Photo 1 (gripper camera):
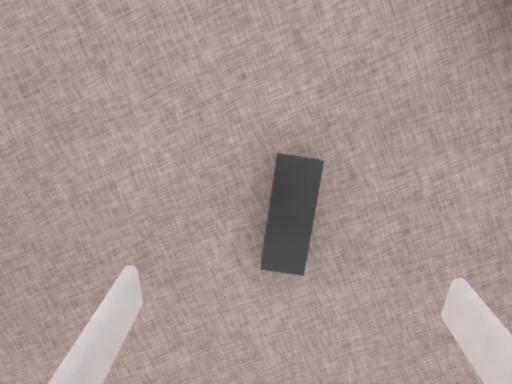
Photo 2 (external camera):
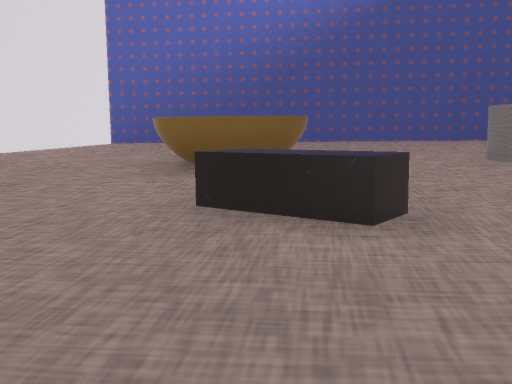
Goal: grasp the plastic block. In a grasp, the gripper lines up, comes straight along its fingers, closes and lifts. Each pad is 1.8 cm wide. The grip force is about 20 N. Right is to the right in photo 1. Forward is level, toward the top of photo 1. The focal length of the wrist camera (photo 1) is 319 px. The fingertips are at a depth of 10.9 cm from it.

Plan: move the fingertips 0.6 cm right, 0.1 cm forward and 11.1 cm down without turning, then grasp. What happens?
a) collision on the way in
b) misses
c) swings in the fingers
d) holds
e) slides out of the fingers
d

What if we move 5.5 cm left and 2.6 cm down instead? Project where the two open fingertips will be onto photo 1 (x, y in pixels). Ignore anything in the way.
(37, 256) and (277, 265)
